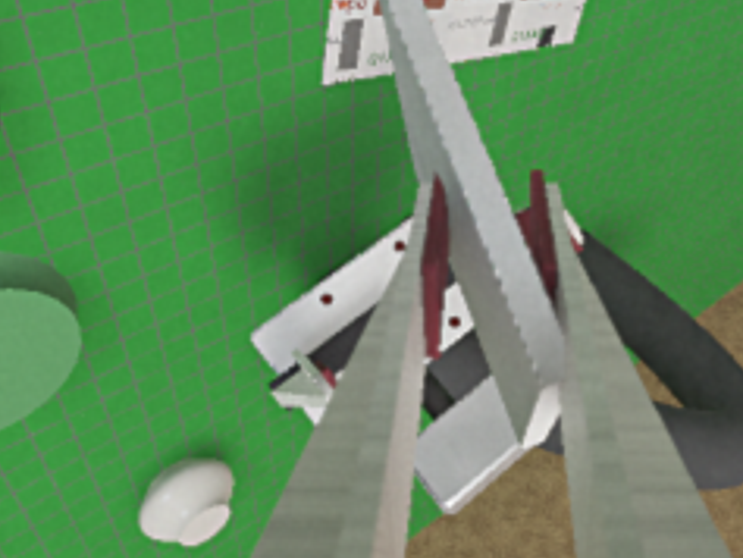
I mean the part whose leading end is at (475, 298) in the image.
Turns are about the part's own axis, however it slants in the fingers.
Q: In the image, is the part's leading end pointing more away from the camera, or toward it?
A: away

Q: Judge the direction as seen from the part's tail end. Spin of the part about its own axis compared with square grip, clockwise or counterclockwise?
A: counterclockwise

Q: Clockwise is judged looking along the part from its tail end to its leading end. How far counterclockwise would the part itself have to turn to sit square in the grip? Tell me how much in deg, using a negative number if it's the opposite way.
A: -21

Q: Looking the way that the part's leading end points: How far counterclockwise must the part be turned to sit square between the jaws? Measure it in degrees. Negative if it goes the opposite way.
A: -21
